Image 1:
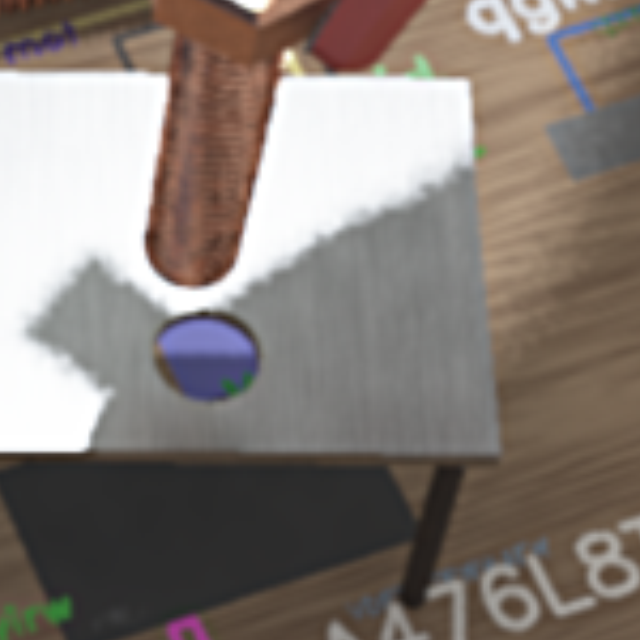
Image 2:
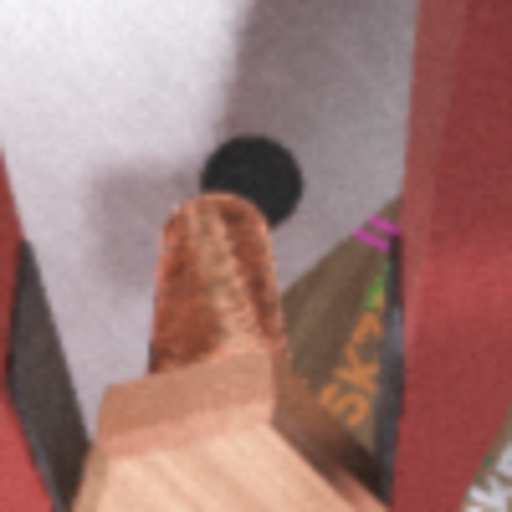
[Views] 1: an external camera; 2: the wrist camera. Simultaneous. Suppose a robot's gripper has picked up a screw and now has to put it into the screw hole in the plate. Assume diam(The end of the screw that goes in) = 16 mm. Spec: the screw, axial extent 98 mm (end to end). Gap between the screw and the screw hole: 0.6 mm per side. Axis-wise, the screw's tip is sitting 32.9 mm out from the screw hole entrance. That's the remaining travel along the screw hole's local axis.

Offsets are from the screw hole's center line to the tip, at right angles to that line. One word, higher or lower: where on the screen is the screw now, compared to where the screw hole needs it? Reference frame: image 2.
lower
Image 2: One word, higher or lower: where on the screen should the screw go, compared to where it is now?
higher
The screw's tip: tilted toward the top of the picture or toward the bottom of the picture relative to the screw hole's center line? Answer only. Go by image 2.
up
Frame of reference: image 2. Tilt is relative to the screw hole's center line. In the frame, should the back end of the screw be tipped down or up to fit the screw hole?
up
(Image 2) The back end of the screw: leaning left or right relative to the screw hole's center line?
right
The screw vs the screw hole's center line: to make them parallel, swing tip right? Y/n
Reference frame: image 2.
yes
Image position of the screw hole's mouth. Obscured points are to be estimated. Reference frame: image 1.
(206,354)
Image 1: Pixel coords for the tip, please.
(191,247)
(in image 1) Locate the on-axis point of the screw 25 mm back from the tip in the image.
(205,174)
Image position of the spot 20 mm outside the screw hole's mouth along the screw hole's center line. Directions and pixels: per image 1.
(219,289)
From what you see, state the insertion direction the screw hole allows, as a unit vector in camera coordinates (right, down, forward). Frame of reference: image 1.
[-0.02, 0.55, 0.84]
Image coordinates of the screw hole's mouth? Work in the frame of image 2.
(251,185)
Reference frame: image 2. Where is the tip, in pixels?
(215,242)
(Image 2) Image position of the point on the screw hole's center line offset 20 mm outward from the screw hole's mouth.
(246,203)
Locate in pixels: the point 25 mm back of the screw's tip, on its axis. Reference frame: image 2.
(216,293)
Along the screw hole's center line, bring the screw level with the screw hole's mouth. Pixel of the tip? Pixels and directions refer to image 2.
(228,208)
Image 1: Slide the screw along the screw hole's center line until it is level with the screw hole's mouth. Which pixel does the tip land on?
(172,356)
